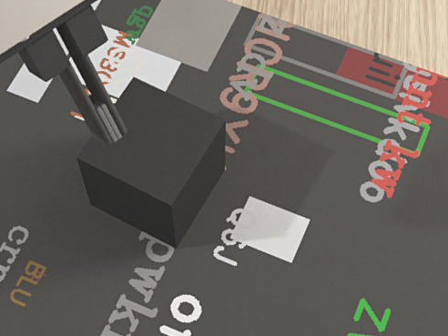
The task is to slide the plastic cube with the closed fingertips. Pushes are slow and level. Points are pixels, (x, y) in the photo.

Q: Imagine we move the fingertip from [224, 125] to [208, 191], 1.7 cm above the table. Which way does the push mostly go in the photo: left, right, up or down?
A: down

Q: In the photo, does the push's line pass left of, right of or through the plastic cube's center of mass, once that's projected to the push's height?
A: Right of it

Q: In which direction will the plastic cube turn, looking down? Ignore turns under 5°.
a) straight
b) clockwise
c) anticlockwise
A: b
